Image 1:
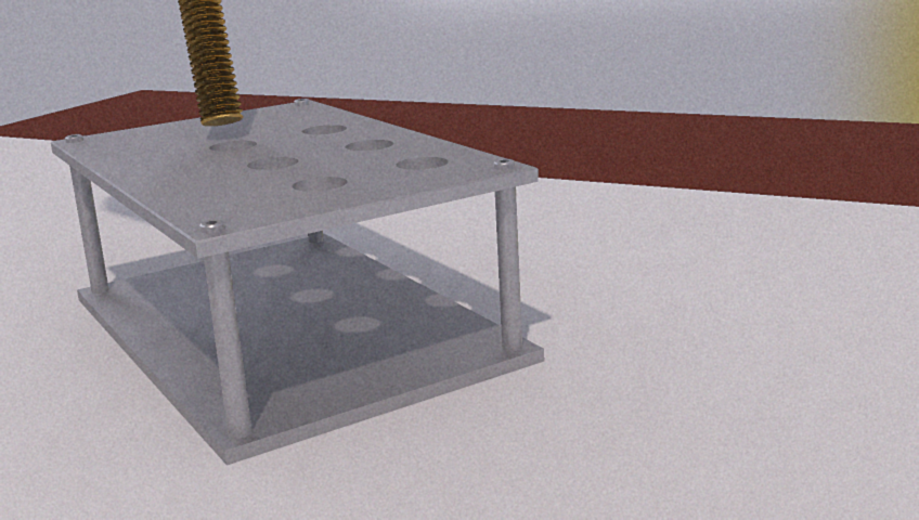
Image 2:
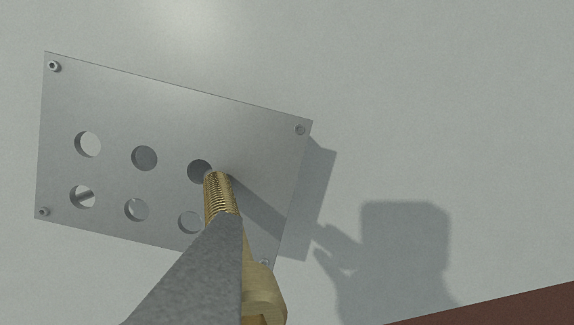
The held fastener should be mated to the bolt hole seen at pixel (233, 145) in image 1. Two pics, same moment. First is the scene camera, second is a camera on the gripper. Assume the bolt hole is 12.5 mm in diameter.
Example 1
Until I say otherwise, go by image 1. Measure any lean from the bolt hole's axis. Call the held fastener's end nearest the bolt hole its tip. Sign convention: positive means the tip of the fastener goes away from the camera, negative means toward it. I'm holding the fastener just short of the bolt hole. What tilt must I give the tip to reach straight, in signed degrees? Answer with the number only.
21.2

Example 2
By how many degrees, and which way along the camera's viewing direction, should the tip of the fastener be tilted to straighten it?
21.2° away from the camera

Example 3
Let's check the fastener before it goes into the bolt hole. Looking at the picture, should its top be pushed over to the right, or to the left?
Right

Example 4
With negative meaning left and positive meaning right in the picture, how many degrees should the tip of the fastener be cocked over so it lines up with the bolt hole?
-3.4°

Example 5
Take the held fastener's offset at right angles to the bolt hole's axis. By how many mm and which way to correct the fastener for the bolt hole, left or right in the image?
2.0 mm right

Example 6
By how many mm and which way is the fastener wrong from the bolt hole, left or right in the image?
2.0 mm left

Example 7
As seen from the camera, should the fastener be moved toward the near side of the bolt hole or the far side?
near

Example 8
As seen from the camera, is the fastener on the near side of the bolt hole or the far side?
far
